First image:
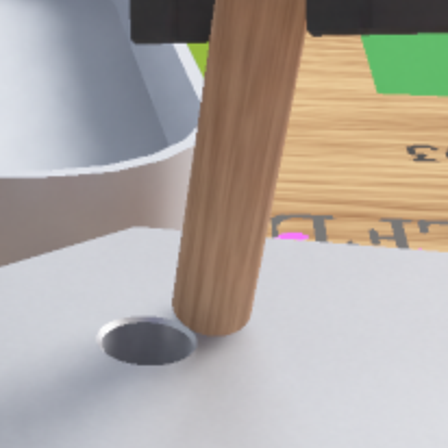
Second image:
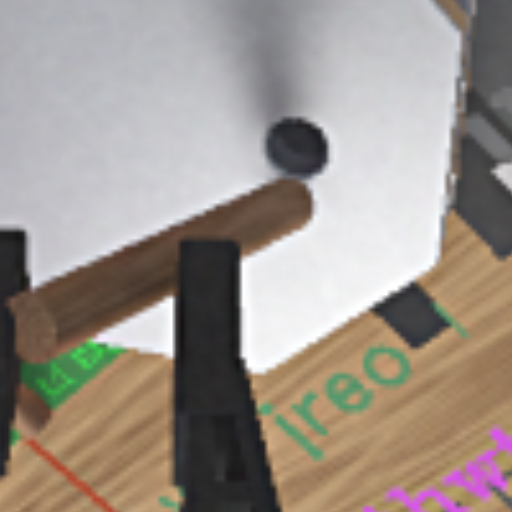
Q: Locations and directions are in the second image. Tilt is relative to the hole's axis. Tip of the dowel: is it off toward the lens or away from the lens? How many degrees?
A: Away from the lens, 3°

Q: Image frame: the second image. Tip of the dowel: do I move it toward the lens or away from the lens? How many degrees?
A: Toward the lens, 3°

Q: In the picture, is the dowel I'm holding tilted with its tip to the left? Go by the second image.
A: No

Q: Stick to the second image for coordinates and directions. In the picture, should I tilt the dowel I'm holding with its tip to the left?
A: Yes

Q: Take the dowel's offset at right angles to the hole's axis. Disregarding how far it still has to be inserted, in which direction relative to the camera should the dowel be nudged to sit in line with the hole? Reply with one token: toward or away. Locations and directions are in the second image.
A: toward

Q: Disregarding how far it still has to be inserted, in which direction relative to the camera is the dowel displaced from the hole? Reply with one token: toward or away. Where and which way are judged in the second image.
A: away
